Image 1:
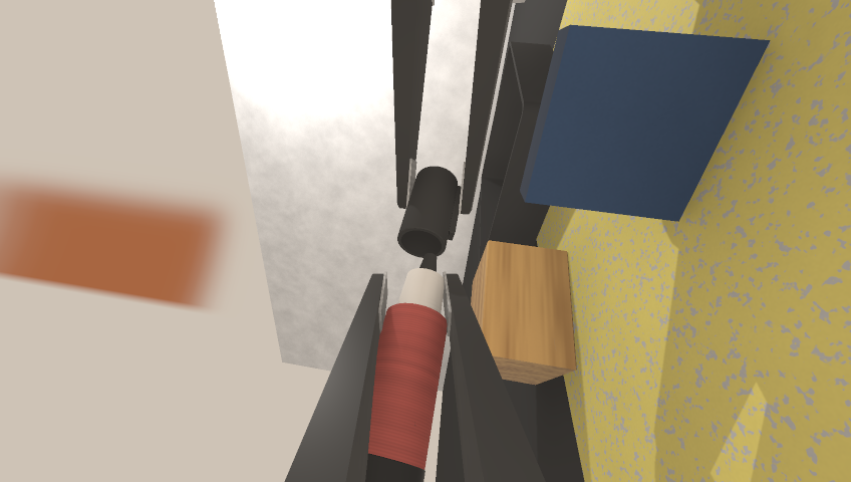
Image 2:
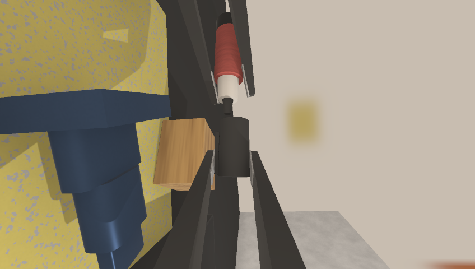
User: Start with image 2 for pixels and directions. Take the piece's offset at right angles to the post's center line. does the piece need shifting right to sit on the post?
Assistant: no
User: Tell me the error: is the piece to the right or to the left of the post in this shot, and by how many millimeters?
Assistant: To the right, 4.7 millimeters
